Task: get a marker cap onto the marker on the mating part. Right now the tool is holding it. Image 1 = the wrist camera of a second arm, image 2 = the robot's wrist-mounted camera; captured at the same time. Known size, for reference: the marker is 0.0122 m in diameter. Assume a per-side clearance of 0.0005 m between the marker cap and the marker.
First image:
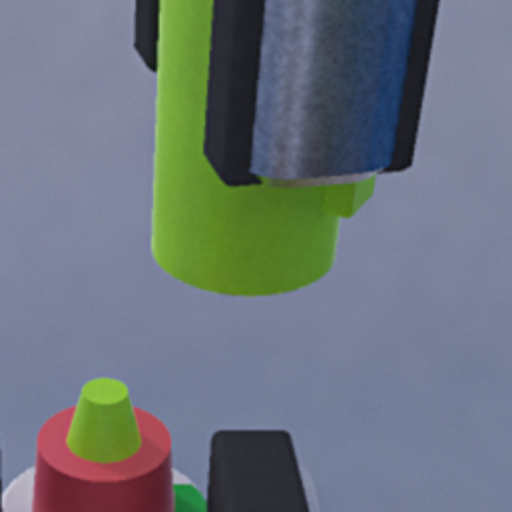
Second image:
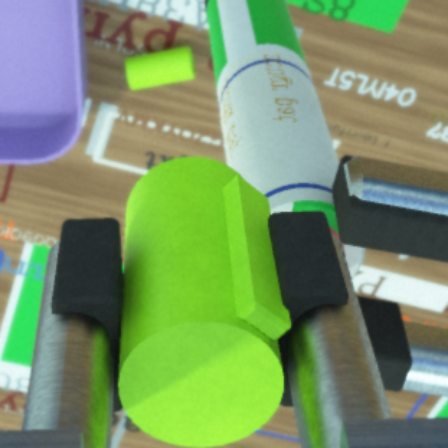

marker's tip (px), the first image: (105, 390)
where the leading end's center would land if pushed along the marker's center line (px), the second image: (190, 206)
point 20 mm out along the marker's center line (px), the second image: (337, 404)
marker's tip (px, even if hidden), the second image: (314, 305)
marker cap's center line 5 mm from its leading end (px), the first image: (246, 201)

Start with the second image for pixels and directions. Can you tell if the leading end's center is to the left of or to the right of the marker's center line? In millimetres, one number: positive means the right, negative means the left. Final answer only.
-14.0

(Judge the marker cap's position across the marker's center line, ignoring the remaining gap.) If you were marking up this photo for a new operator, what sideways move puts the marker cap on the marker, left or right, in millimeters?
Right, 14.0 mm

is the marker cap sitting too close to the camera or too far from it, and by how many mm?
too close to the camera, 18.8 mm
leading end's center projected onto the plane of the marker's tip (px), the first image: (241, 268)
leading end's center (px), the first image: (242, 252)
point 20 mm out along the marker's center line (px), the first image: (108, 154)
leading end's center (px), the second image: (191, 212)
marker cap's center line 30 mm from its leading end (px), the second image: (199, 366)
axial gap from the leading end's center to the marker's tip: 1.7 mm
